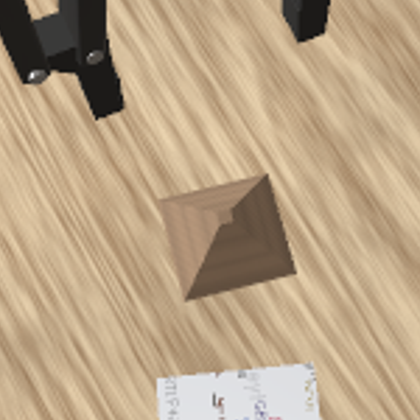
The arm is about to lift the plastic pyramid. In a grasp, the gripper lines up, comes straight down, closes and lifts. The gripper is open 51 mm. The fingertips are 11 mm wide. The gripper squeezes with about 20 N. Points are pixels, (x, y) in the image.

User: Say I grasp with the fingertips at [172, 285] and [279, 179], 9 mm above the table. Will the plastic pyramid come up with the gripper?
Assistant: No
